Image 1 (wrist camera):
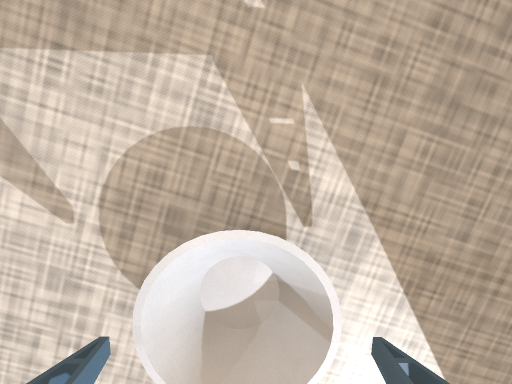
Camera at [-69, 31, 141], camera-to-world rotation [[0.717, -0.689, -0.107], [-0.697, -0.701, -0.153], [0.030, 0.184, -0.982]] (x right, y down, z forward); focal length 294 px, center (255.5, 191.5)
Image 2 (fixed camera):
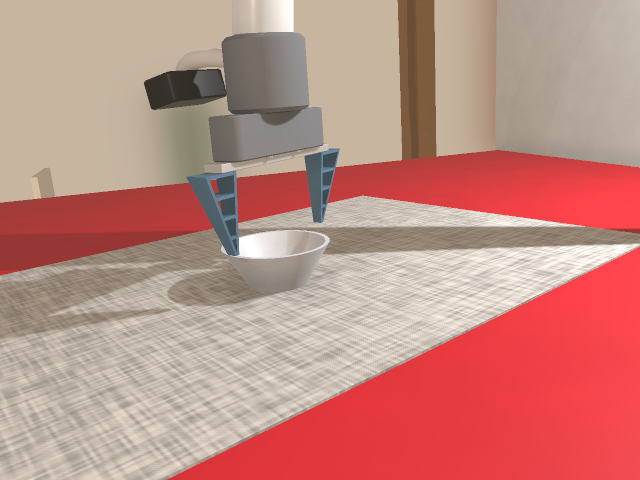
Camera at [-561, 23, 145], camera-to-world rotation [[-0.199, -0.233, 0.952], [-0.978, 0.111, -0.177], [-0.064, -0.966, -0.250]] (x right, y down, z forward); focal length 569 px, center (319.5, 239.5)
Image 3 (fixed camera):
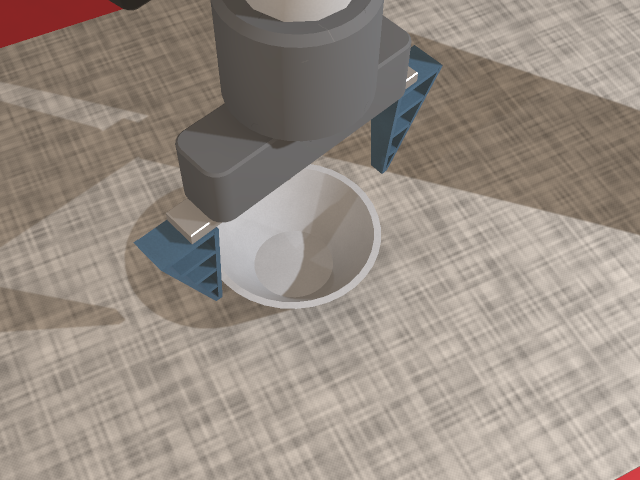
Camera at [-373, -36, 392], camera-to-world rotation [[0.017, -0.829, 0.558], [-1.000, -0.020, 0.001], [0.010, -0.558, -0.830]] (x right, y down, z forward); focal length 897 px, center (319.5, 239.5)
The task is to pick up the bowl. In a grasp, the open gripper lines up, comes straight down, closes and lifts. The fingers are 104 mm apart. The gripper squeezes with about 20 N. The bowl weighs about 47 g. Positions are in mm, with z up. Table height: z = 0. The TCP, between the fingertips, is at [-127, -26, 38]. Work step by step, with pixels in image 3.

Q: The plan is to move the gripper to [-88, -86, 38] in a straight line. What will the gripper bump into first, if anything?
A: Path of the gripper's tip: [300, 227] to [420, 166]
Height above the table: 38 mm to 38 mm
Nothing is in the way.
Answer: Nothing
